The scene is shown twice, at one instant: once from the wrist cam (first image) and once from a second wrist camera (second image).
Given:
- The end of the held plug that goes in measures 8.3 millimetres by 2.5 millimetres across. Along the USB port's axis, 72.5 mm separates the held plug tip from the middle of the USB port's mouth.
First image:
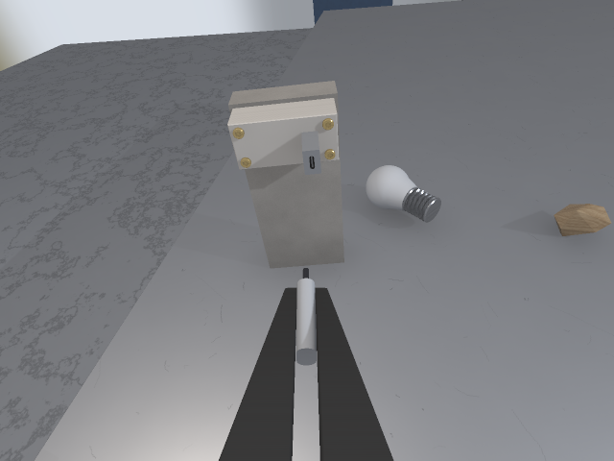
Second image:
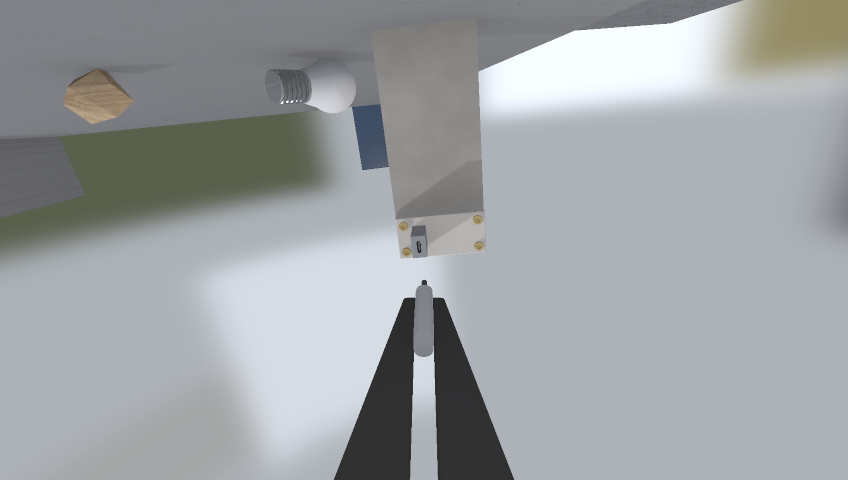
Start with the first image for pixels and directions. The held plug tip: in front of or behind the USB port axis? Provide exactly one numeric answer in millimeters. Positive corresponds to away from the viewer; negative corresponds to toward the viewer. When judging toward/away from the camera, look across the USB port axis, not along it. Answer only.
9

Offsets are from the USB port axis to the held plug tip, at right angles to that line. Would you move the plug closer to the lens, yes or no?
Yes

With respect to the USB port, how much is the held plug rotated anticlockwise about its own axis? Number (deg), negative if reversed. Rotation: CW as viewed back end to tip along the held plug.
-6

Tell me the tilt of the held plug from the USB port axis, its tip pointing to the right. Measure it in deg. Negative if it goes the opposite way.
1

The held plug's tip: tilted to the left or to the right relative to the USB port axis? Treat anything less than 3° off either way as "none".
none

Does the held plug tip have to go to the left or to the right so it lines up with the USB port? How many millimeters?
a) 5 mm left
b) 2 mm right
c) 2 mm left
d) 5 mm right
d

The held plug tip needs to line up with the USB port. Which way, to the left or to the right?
right
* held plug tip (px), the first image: (305, 274)
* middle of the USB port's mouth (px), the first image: (312, 162)
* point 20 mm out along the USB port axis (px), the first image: (313, 183)
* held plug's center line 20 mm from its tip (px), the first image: (306, 313)
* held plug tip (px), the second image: (424, 287)
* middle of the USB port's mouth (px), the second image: (419, 247)
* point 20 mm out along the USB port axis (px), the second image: (417, 259)
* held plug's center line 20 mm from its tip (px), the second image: (423, 313)
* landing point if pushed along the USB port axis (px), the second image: (426, 233)
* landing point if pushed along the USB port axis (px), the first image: (303, 177)
